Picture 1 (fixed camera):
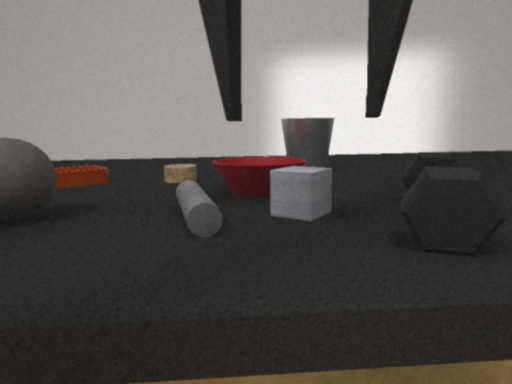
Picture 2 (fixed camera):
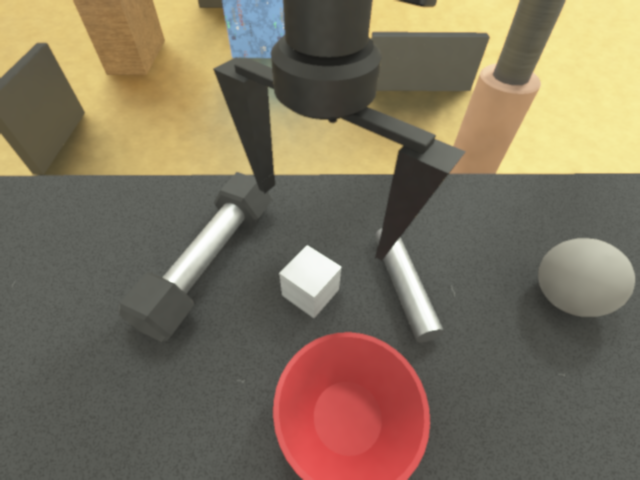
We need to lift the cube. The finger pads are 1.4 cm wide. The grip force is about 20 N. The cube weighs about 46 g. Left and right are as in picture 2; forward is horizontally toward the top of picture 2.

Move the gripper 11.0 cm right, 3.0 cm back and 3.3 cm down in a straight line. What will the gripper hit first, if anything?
Nothing
